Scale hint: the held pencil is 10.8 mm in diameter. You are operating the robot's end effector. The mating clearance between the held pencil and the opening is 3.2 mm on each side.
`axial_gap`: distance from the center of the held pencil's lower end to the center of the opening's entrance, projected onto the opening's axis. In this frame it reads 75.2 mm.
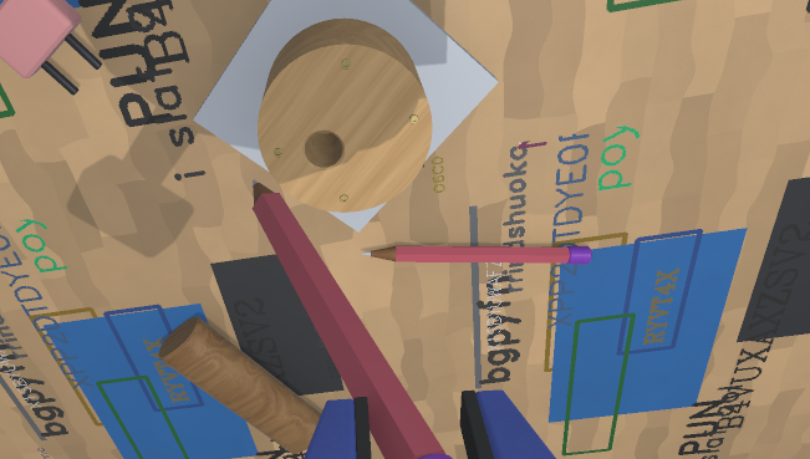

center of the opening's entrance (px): (323, 150)
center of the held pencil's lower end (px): (254, 181)
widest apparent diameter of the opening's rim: 38 px
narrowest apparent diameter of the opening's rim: 36 px
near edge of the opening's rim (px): (326, 132)
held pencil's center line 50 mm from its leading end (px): (298, 257)
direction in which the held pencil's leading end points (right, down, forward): [-0.34, -0.55, 0.76]
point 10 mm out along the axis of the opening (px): (323, 160)
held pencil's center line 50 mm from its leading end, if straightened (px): (234, 268)
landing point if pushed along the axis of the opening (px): (272, 100)
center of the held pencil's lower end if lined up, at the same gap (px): (321, 240)

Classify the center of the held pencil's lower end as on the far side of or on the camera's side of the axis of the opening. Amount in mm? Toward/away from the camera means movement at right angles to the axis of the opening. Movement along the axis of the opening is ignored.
camera's side, 19 mm

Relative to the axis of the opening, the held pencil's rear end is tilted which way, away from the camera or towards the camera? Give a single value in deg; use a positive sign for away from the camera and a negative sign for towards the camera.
-4.6

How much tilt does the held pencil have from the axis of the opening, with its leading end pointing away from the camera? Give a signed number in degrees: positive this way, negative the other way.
4.6

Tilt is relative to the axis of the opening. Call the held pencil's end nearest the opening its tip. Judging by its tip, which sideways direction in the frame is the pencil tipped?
Left

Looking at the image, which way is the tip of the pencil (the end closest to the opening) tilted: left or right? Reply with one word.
left
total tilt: 19.4°
